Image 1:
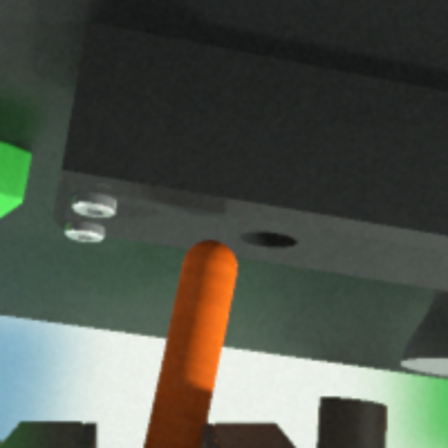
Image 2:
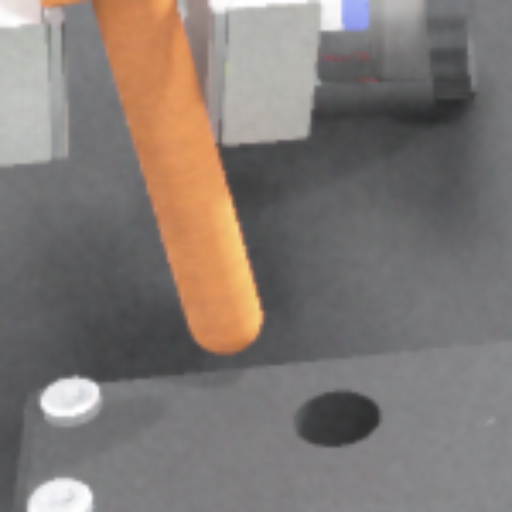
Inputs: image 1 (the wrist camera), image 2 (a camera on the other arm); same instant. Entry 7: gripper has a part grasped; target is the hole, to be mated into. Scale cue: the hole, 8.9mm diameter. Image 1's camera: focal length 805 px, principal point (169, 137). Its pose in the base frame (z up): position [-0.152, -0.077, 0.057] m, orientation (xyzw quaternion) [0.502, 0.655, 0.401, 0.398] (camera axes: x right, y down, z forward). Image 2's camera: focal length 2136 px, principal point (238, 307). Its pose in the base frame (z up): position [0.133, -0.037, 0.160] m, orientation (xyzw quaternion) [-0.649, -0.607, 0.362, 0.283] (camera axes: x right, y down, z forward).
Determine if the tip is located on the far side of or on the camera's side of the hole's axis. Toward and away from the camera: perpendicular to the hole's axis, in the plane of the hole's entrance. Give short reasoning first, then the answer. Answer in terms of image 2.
Image 2: tip at (232, 344), hole at (337, 418)
Image 1: tip at (215, 241), hole at (268, 239)
Let g be the gap along the axis, d the offset away from image 2's camera, and s the offset to the right in image 2
s ≈ -9.5 mm
In image 2 it looks 9.0 mm out along the axis: 0.78 g + 0.62 d + 0.02 s = 9.0
In image 1 it looks 0.9 mm out along the axis: 0.97 g - 0.25 d + 0.05 s = 0.9
Solving: g = 4.0 mm, d = 9.8 mm
Answer: Far side
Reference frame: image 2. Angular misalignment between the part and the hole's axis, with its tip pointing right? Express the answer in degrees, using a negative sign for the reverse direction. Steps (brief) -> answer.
Tip at (232, 344)
30 mm back along its center line: (164, 107)
If it were straight, that would be at (192, 94)
The difference has a component of 29.0 px left
At about 10.49 px/mm, that's 29.0 / 10.49 = 2.8 mm
Its back end leans asin(2.8 / 30) = 5° that way, so its tip points right
Answer: 5
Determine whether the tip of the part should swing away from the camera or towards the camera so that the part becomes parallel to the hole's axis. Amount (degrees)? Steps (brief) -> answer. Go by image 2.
If it were straight, the part would be seen about 54° from end-on
It's seen about 51° from end-on
Its back end leans 54 - 51 = 3° towards the camera, so its tip points away from the camera
Answer: Towards, 3°
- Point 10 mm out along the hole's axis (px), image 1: (263, 304)
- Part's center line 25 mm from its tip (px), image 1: (177, 426)
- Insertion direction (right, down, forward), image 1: [0.12, -0.92, 0.36]
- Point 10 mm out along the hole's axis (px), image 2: (326, 339)
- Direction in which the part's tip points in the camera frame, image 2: [0.21, 0.76, 0.61]
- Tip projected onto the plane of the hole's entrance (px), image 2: (237, 374)
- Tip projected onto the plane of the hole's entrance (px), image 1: (217, 214)
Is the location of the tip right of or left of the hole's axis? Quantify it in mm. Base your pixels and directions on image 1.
Left, 7.7 mm
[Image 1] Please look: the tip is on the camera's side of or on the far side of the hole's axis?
Camera's side
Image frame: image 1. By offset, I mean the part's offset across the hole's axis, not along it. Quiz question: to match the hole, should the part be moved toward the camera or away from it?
Away from it
